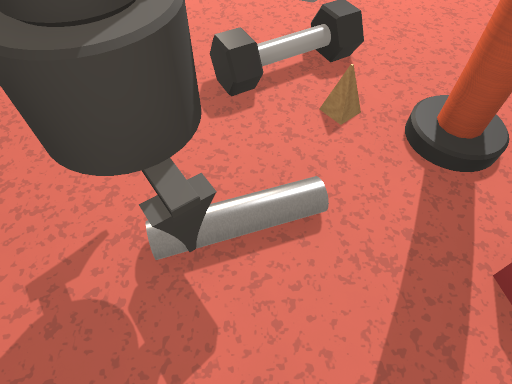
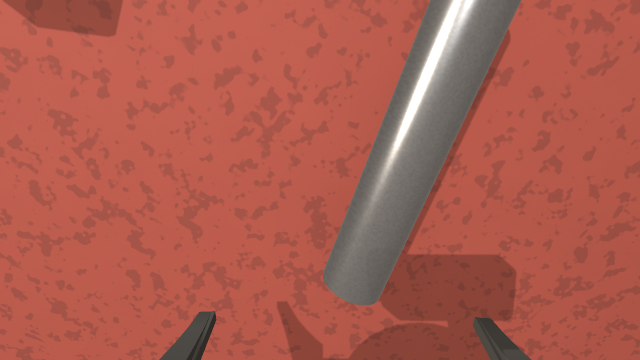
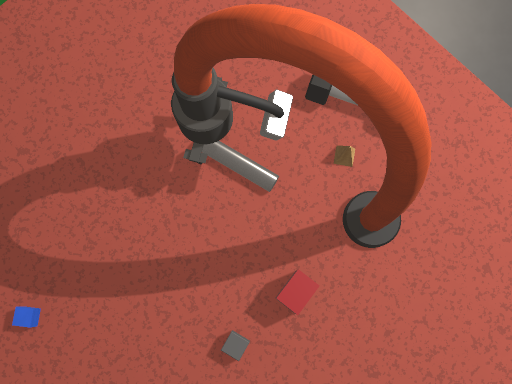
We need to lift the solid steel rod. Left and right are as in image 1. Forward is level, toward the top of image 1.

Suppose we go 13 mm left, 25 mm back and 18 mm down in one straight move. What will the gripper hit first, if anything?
Nothing
